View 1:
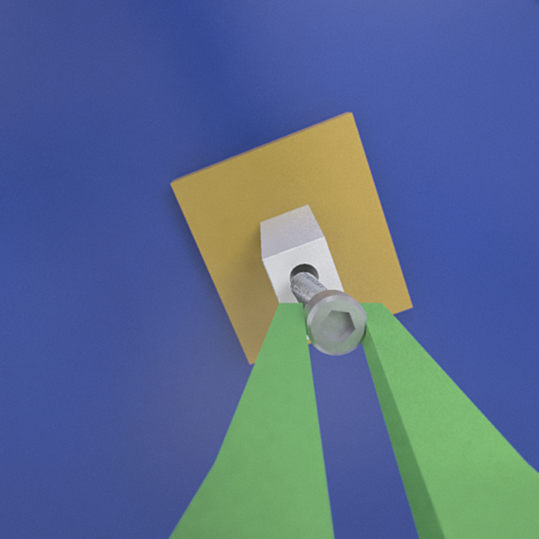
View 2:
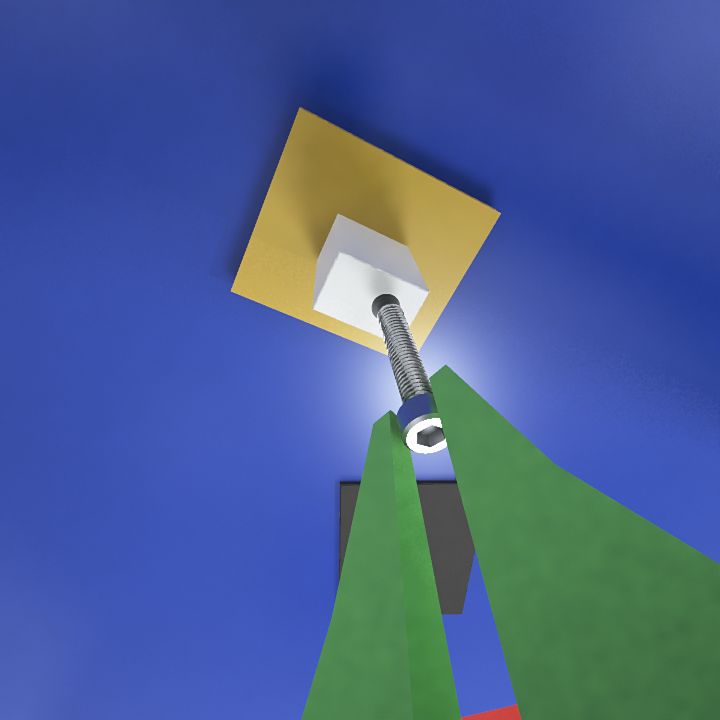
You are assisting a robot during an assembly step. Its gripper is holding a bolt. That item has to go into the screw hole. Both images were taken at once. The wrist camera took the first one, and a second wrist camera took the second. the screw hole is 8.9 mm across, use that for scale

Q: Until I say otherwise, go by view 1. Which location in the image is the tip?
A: (303, 285)
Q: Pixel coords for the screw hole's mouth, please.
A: (304, 277)
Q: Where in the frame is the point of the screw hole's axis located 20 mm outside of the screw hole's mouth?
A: (310, 301)
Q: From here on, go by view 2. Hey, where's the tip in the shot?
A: (390, 314)
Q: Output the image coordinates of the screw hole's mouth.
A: (385, 307)
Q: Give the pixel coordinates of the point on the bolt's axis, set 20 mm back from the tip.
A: (403, 355)
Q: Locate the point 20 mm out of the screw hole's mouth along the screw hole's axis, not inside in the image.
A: (392, 336)
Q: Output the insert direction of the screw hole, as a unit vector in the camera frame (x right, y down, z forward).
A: [-0.05, -0.48, 0.88]
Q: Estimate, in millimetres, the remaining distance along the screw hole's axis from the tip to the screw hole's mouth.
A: 6.7 mm
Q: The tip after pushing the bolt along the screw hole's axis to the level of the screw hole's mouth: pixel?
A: (387, 305)
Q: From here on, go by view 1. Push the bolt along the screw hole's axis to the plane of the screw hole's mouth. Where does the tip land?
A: (301, 277)
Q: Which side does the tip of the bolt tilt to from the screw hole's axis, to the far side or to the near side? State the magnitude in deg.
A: 9° to the far side
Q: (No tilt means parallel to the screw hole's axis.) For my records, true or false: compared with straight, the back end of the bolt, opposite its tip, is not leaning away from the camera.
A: True
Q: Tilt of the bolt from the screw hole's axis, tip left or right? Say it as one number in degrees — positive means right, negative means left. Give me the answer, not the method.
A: -5
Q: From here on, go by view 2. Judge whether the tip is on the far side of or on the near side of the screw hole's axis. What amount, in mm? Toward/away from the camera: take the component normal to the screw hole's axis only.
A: 0.4 mm to the near side
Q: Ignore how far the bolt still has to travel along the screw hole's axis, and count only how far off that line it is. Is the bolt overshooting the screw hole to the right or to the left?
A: right
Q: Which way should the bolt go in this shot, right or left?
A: It should go left.
